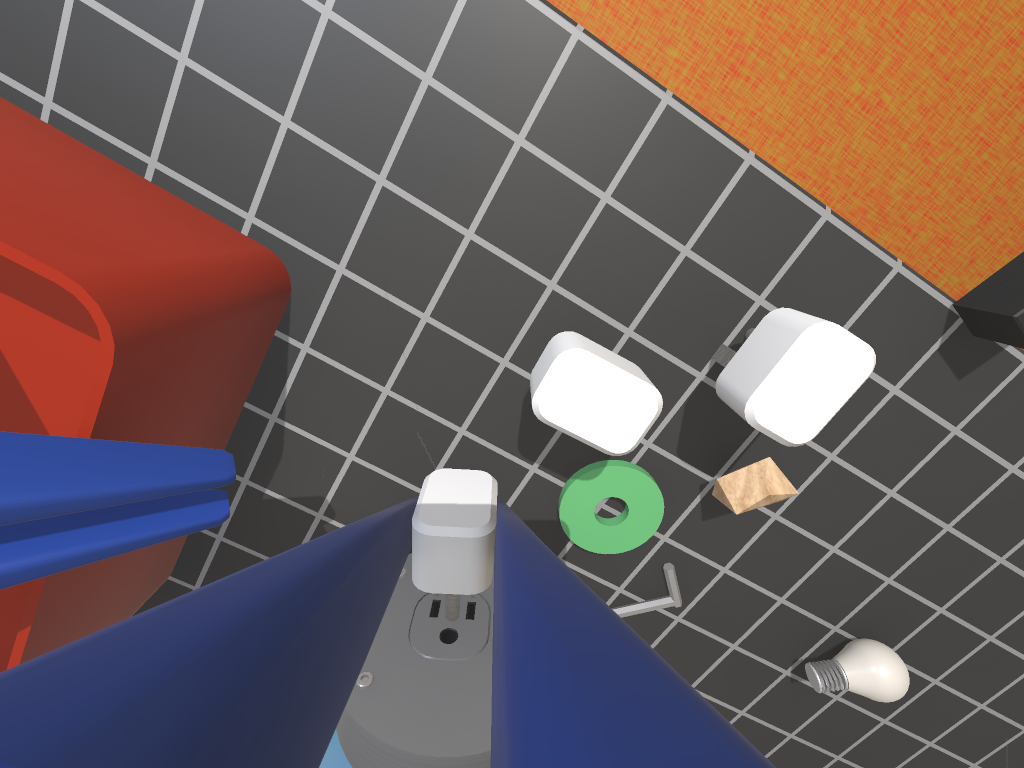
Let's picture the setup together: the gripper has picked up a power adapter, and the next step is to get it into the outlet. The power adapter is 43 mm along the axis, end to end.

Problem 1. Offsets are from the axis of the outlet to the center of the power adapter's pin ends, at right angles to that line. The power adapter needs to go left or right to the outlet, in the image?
Left
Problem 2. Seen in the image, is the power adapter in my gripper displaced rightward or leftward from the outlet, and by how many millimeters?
Rightward, 0.8 mm
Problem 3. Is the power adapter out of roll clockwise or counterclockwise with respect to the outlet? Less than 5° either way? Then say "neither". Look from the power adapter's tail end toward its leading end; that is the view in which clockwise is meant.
neither
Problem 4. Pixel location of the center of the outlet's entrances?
(451, 621)
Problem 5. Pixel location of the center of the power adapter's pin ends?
(454, 602)
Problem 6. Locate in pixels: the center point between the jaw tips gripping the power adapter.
(459, 512)
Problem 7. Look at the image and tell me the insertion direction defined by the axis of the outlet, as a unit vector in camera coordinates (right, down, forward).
[-0.07, 0.94, 0.34]
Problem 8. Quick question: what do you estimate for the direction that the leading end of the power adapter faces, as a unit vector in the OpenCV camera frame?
[-0.07, 0.94, 0.34]
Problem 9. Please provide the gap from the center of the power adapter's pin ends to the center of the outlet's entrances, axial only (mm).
8.3 mm
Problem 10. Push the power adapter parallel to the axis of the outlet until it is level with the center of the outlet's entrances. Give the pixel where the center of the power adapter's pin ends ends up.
(453, 621)
